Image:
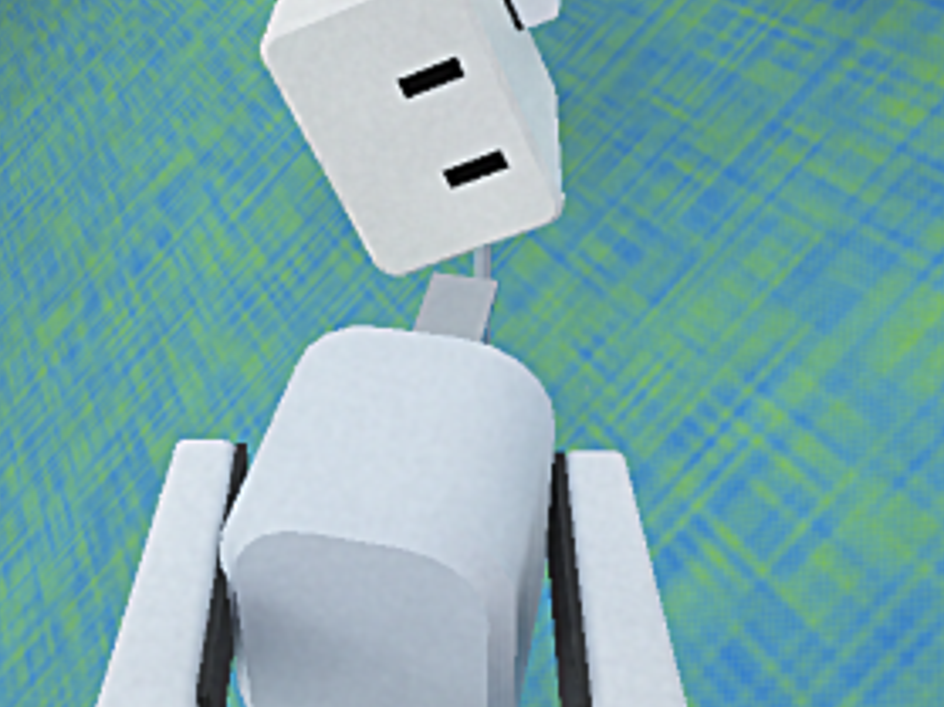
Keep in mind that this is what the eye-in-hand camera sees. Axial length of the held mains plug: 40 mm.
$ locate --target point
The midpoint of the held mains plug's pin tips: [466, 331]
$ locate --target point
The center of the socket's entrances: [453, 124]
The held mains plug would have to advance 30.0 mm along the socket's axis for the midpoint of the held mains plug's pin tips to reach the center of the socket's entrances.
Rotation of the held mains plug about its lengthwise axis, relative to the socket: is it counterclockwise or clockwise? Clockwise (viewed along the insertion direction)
Clockwise

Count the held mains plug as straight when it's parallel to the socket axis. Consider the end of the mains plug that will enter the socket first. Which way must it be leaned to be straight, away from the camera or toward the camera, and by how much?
Away from the camera, 5°

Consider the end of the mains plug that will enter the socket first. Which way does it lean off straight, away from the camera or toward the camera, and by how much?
Toward the camera, 5°

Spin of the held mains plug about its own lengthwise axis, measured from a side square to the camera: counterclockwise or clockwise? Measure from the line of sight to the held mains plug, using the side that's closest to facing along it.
Counterclockwise

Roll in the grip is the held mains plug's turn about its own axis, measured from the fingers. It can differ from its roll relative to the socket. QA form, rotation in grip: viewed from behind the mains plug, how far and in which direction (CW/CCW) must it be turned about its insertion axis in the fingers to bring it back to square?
3° CW

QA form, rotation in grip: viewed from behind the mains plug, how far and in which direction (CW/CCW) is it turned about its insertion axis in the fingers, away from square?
3° CCW

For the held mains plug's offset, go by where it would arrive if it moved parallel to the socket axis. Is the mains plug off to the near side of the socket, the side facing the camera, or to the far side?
far

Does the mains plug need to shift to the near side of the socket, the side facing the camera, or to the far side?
near
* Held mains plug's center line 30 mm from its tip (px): [394, 565]
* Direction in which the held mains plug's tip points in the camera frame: [0.24, -0.54, 0.81]
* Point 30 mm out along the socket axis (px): [442, 264]
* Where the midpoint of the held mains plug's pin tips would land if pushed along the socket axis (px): [473, 183]
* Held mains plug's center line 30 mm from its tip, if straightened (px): [456, 549]
